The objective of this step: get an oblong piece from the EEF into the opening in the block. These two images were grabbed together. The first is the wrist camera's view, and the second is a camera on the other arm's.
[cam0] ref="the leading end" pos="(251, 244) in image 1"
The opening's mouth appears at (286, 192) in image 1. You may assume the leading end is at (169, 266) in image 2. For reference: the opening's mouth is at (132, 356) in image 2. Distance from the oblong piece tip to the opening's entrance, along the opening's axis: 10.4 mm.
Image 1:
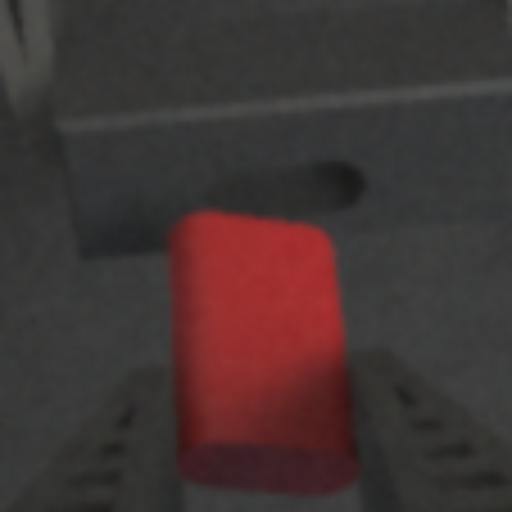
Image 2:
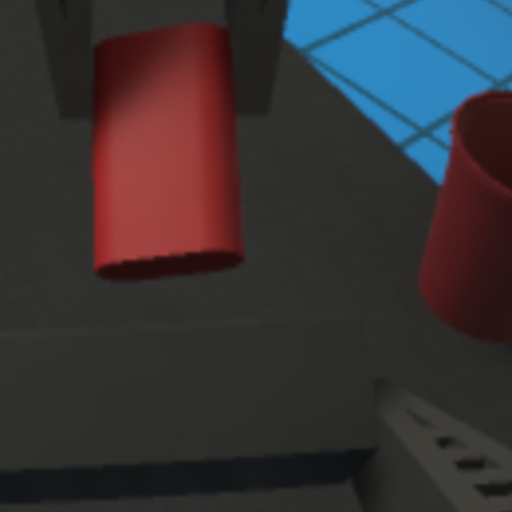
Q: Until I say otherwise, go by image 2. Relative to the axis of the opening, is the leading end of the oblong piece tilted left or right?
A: left
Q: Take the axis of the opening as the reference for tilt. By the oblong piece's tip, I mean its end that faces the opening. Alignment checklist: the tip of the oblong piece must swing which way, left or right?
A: right
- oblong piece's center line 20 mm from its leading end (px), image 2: (163, 118)
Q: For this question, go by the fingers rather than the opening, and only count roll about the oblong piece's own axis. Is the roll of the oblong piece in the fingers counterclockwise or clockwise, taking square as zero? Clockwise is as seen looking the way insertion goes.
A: clockwise
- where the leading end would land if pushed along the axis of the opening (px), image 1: (243, 180)
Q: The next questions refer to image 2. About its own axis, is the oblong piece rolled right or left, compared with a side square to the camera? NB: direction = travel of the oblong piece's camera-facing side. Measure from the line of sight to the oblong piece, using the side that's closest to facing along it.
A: left
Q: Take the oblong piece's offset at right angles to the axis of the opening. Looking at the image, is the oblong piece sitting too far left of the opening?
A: No
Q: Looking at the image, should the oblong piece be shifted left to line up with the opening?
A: Yes
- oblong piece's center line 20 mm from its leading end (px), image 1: (262, 384)
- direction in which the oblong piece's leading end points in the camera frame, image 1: [-0.07, -0.70, 0.71]
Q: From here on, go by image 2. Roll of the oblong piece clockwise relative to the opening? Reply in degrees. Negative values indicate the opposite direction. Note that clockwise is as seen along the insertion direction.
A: 17.7
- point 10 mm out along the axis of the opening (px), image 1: (295, 254)
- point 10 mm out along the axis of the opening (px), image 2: (128, 279)
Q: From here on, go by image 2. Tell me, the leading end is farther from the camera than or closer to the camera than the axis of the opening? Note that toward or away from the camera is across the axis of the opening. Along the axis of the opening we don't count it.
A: closer
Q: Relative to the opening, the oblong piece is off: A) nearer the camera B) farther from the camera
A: A
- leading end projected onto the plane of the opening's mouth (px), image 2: (174, 347)
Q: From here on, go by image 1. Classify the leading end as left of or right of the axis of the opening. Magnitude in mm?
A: 4.9 mm left
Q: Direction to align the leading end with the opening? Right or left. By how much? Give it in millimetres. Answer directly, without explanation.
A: 4.9 mm right
